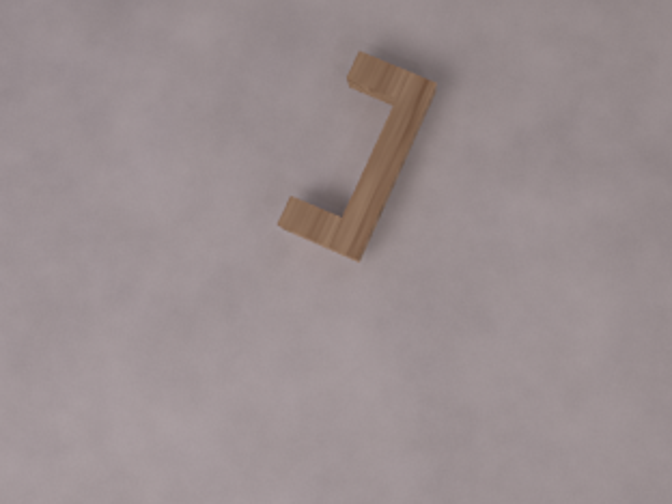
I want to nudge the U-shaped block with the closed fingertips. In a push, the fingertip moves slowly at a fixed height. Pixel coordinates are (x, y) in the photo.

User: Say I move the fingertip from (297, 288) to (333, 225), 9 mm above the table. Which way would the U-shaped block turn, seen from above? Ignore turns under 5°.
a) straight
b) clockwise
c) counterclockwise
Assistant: a

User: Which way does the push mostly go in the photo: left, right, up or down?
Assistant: up
